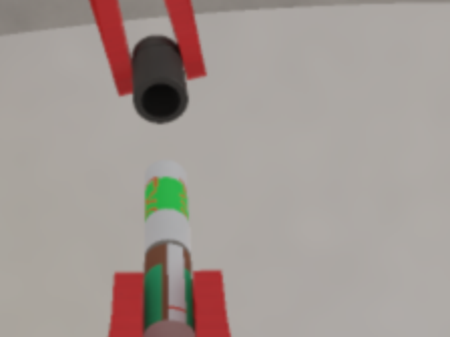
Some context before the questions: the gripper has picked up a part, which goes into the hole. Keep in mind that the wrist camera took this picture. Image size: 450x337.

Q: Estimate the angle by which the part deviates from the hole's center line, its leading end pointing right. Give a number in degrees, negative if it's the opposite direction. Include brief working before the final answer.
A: Leading end at (165, 177)
30 mm back along its center line: (168, 272)
If it were straight, that would be at (172, 270)
The difference has a component of 4.5 px left
At about 5.71 px/mm, that's 4.5 / 5.71 = 0.8 mm
Its rear end leans asin(0.8 / 30) = 2° that way, so its leading end points right
=> 2

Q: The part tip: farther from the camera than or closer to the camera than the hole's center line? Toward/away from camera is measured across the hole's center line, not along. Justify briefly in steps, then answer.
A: Leading end at (165, 177), hole at (160, 100)
Gap along the axis ≈ 20.2 mm
Pushed straight in, it lands at (161, 128)
Its miss has a component of 27.7 px farther from the camera
Scale that way ≈ 3.95 px/mm
Offset = 27.7 / 3.95 = 7.0 mm
=> Farther

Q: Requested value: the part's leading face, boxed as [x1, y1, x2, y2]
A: [144, 159, 185, 194]

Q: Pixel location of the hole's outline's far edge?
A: (162, 117)

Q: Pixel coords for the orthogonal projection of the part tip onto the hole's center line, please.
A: (165, 147)

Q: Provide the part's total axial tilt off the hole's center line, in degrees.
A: 2
